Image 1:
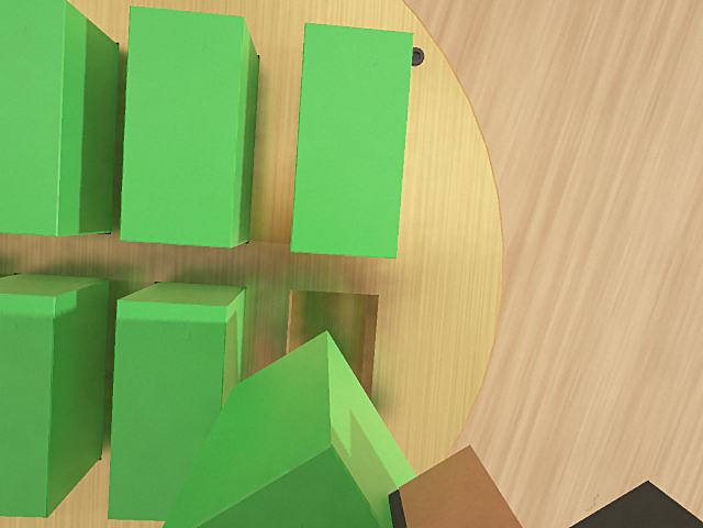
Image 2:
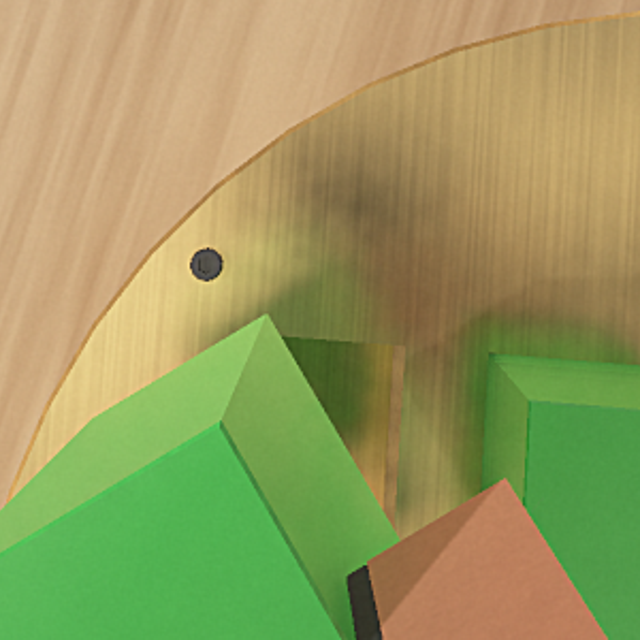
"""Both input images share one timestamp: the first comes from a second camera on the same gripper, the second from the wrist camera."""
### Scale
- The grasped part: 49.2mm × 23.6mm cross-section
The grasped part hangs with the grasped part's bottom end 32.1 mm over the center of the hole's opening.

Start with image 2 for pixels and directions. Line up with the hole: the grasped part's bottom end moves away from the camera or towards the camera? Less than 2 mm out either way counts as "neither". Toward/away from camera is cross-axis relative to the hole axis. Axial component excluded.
away
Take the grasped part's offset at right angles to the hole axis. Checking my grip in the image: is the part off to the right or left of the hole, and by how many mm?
Left, 1.9 mm
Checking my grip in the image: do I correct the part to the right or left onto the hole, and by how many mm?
Right, 1.9 mm
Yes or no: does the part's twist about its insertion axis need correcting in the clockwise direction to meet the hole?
Yes
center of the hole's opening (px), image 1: (328, 381)
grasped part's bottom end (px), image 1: (338, 451)
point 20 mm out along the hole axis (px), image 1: (330, 406)
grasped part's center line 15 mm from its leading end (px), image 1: (341, 486)
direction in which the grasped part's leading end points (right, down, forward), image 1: [-0.05, -0.08, 1.00]
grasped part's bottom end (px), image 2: (288, 555)
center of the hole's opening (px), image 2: (308, 515)
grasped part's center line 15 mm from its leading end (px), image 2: (284, 608)
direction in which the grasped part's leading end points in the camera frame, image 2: [0.05, 0.08, 1.00]
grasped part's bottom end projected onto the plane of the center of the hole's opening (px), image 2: (299, 474)
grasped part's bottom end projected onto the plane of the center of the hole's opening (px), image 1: (333, 401)
